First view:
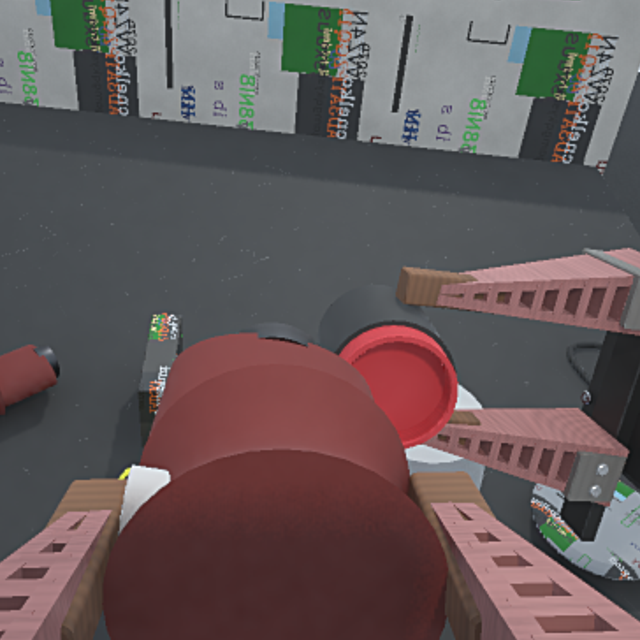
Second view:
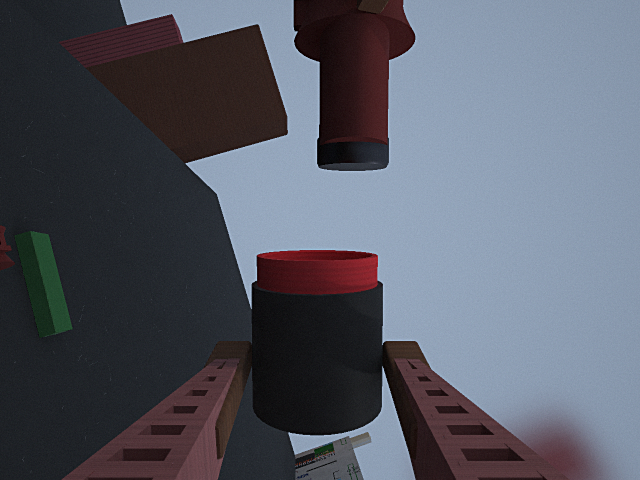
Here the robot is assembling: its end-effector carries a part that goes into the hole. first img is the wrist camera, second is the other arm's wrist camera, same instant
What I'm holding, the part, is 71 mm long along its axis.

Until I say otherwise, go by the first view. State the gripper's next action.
Shift the part 28.7 mm right and 26.0 mm to the far side. Then slide it straight in.
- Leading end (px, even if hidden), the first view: [271, 376]
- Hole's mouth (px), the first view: [395, 394]
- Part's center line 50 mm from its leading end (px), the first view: [275, 508]
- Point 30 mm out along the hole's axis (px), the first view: [418, 451]
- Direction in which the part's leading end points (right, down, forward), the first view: [-0.04, -0.30, 0.95]
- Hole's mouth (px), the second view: [317, 254]
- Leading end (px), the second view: [352, 167]
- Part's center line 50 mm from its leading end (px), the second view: [354, 29]
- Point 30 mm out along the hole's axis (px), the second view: [317, 148]
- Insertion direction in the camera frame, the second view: [0.00, 1.00, 0.05]
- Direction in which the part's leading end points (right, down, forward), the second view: [-0.01, 1.00, 0.06]
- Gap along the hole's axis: 29.4 mm
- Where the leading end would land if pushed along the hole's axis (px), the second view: [352, 245]
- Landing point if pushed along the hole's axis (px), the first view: [270, 330]
